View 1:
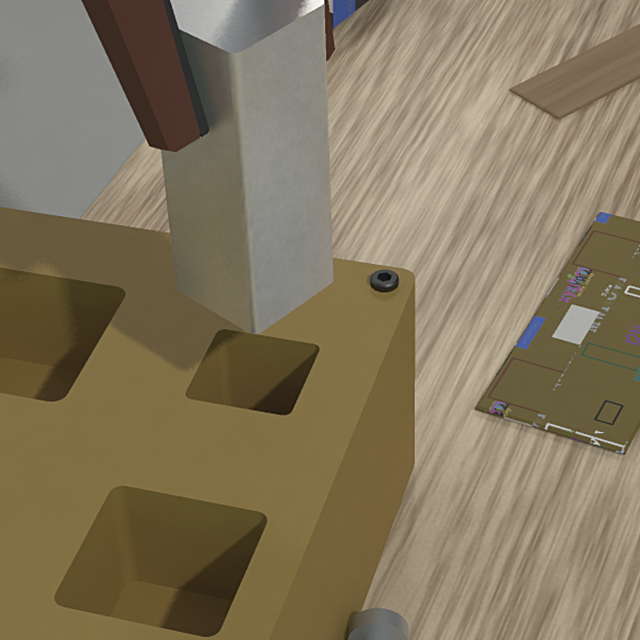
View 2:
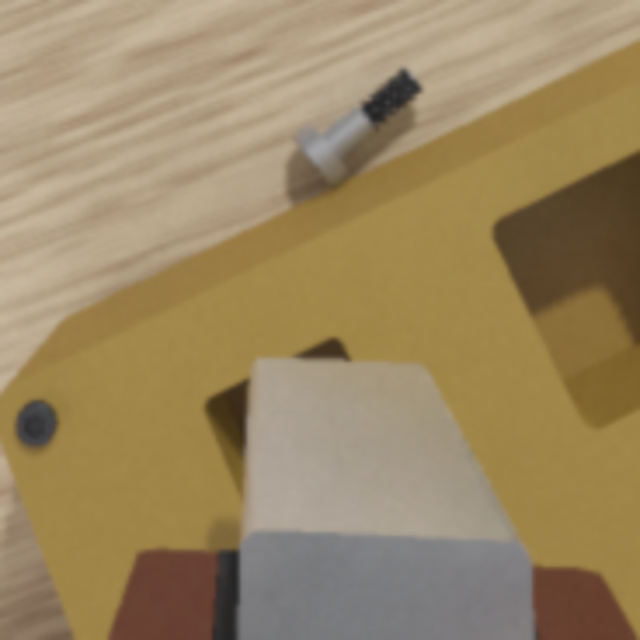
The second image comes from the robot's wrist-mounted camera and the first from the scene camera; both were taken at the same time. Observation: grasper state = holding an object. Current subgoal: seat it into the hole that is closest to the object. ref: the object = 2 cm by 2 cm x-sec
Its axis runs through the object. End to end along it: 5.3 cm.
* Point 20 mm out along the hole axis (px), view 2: (308,495)
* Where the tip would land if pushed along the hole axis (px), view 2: (328,399)
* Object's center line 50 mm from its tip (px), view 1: (236,25)
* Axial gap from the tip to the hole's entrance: 25 mm
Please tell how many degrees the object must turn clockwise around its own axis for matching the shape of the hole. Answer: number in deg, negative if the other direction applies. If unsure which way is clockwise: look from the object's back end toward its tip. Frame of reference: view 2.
-26.5
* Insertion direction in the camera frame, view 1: [0.05, 0.74, 0.67]
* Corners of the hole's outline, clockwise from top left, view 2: (199,401), (339,333), (408,487), (266,558)
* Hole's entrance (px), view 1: (253,371)
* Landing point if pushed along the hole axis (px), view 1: (262,392)
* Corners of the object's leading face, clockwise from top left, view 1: (172,287), (253,233), (337,279), (255,336)
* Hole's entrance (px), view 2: (303,443)
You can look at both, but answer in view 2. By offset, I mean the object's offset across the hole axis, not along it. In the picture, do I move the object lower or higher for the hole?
Move it lower in the picture.
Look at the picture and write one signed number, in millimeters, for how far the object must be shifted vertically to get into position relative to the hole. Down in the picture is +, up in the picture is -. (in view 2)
+5 mm
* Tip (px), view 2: (339,458)
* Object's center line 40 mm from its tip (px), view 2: (369,614)
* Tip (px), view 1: (254,283)
